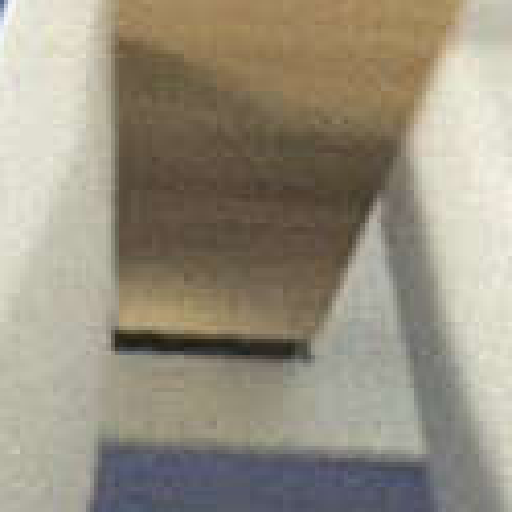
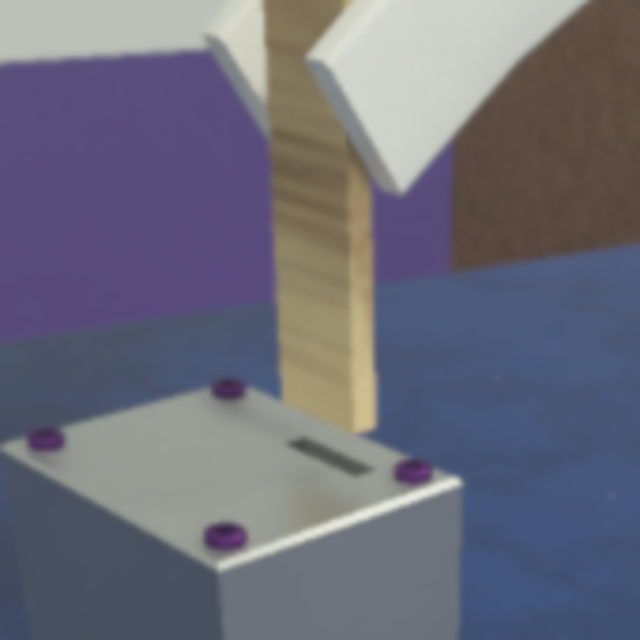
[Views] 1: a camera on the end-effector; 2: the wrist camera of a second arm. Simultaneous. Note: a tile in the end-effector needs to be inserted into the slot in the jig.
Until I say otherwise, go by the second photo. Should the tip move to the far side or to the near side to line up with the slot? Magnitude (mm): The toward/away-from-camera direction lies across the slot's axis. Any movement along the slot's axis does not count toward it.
0 mm
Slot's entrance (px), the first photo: (211, 330)
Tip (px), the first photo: (215, 310)
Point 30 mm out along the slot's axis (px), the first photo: (231, 223)
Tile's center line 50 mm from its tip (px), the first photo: (261, 80)
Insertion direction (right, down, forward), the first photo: [0.04, 0.50, 0.87]
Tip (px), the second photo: (327, 416)
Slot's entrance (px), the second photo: (329, 456)
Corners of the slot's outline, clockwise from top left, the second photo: (282, 443), (305, 436), (377, 469), (354, 477)
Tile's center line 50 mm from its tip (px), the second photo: (316, 63)
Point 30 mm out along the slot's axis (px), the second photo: (323, 263)
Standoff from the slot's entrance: 7 mm
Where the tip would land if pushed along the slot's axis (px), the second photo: (329, 456)
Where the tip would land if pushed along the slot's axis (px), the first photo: (211, 330)
